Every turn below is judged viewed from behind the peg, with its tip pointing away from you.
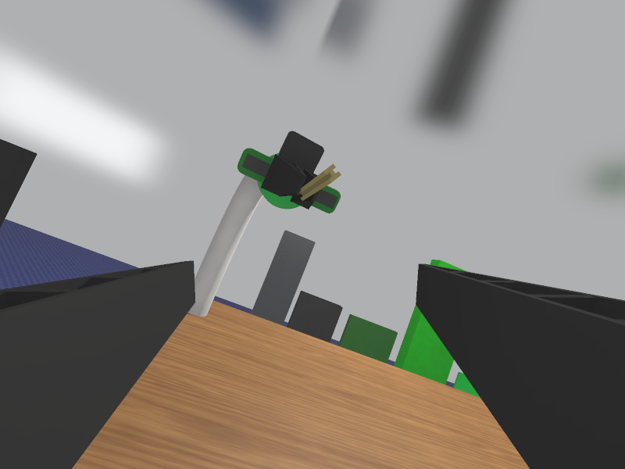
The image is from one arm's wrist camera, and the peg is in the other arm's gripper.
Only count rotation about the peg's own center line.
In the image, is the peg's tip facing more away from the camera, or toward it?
toward
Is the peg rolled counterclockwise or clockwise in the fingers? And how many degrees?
30 degrees counterclockwise
